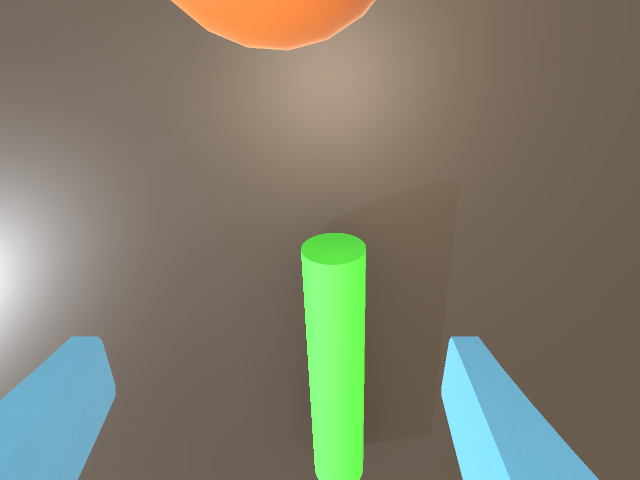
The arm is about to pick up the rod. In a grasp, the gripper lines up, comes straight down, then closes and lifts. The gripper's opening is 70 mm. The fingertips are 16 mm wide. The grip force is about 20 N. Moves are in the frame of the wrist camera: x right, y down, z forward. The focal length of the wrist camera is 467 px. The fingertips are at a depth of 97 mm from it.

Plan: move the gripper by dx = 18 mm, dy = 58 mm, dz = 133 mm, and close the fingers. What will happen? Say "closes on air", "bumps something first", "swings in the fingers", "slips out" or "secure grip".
secure grip

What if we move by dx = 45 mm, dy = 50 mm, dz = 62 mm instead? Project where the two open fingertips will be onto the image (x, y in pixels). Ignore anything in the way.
(322, 461) and (527, 462)

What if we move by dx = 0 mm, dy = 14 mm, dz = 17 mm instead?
(140, 403) and (426, 404)

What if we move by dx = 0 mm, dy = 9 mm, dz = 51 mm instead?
(181, 351) and (401, 351)

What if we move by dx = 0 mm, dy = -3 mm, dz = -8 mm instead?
(90, 357) and (456, 357)
